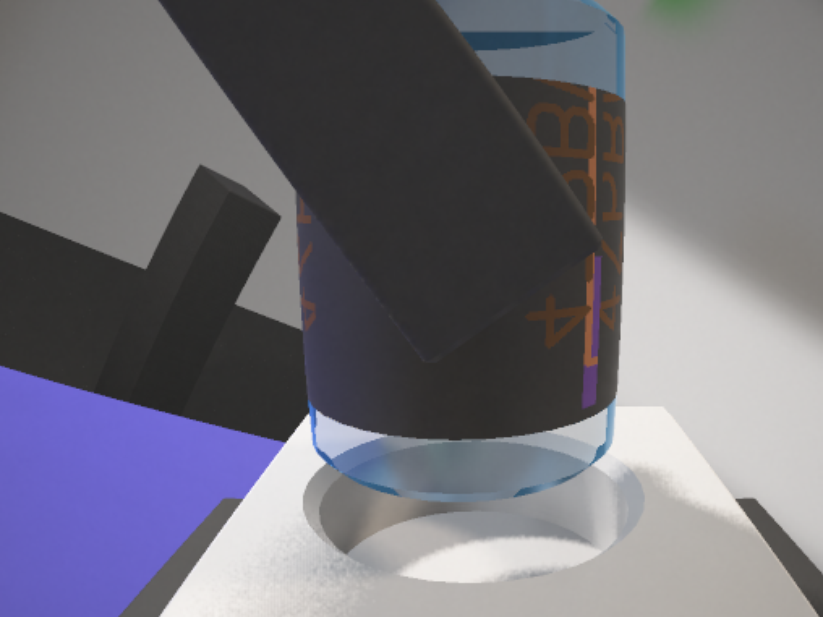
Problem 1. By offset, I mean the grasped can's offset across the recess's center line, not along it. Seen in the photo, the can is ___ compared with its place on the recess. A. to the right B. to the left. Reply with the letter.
B
